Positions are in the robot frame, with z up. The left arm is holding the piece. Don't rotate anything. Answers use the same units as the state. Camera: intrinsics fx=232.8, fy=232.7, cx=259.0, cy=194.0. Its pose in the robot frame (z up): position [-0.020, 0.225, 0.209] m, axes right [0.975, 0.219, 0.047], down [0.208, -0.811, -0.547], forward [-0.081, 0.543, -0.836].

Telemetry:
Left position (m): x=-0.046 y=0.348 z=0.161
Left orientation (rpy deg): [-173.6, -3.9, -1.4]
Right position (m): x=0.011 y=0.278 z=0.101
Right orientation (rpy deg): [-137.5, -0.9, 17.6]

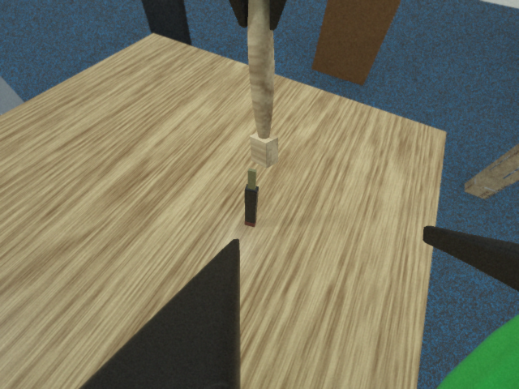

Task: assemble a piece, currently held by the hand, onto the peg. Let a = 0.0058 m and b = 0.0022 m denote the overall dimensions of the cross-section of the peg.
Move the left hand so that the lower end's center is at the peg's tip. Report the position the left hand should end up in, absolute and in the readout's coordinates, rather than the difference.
x=-0.054 y=0.345 z=0.153
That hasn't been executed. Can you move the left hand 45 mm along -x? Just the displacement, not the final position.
x=-0.045 y=0.000 z=0.000
